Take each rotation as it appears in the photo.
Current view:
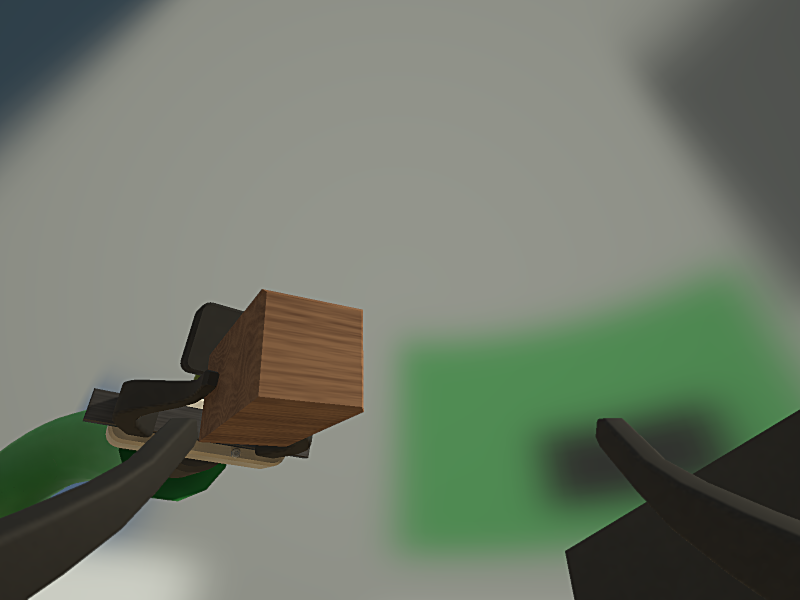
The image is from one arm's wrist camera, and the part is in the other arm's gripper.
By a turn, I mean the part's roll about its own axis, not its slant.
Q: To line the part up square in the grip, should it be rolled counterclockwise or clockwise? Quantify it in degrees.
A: 7° clockwise
